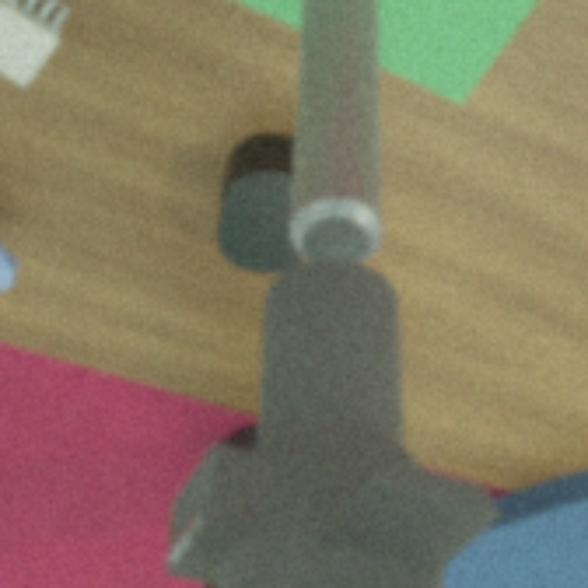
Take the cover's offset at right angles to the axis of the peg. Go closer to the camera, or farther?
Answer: Closer.
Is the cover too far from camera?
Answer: Yes
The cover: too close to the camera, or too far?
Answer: Too far
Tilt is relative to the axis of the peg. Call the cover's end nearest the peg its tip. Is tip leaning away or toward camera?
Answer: toward
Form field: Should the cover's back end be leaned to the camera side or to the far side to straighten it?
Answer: The back end should be leaned 2° to the camera side.
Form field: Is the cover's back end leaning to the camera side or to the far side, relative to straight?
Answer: The back end leans 2° to the far side.
